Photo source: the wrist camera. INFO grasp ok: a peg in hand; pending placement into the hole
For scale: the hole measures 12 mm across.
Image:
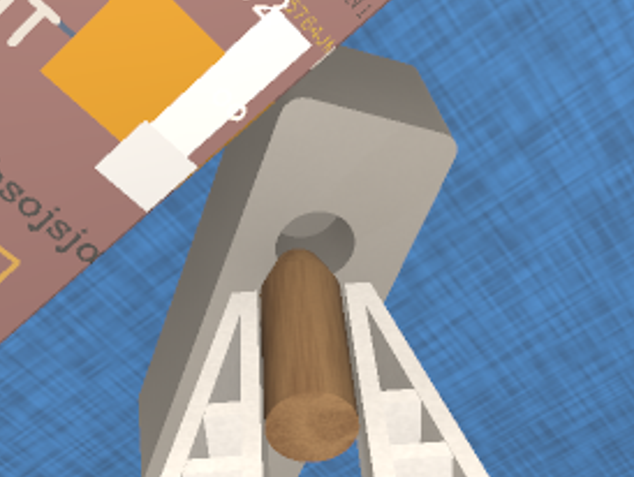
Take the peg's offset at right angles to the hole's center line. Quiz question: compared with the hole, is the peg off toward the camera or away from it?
Away from it
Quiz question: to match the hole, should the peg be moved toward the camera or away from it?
Toward it
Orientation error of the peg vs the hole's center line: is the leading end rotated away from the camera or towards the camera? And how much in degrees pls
2° away
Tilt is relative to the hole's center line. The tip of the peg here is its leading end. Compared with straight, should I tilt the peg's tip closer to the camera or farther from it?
Closer to the camera.
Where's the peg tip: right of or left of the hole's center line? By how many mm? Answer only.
3.3 mm left
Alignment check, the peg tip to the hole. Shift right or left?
Right
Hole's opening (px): [315, 246]
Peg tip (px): [297, 268]
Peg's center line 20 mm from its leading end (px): [305, 350]
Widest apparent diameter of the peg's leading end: 46 px
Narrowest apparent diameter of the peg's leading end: 38 px
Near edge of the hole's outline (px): [306, 213]
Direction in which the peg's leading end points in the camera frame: [0.00, -0.63, 0.77]
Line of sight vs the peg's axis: 34°
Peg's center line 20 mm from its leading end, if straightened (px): [318, 351]
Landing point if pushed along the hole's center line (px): [296, 260]
